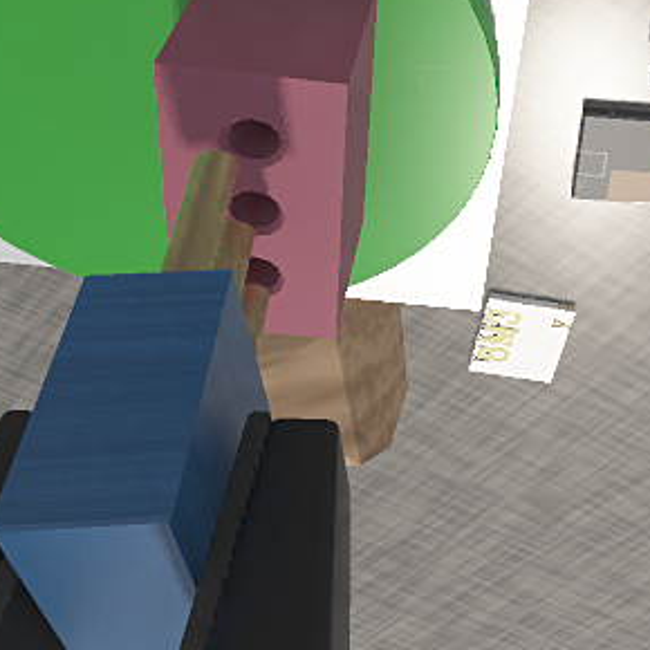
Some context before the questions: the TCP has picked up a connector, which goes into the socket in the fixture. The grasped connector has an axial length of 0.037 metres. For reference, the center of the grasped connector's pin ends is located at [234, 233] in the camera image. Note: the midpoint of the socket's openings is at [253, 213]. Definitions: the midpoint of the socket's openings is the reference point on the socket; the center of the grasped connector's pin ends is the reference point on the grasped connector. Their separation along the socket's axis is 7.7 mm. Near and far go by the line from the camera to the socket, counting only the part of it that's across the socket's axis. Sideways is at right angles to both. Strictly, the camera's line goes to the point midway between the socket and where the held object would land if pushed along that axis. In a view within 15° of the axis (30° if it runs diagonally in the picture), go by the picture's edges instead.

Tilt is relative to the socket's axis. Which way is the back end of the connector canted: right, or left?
It's canted right.
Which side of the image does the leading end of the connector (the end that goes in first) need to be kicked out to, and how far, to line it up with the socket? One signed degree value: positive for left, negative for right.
-6°
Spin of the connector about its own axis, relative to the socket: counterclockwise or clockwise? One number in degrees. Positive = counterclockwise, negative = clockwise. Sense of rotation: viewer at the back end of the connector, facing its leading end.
7
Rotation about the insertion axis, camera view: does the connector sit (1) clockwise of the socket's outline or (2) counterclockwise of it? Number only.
2
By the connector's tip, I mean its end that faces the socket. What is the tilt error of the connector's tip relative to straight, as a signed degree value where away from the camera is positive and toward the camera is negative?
-3°
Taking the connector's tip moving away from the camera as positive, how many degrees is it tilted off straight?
-3°
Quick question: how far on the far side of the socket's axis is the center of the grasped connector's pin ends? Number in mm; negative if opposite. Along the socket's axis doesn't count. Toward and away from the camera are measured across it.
-6
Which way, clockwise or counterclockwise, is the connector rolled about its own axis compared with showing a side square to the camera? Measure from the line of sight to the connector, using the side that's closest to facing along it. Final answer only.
Counterclockwise
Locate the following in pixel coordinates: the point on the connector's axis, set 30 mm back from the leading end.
[159, 530]
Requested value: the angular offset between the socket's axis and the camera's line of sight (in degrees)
51°
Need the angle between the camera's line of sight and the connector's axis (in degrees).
55°
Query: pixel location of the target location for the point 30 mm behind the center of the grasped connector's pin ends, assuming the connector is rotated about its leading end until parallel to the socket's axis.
[127, 516]
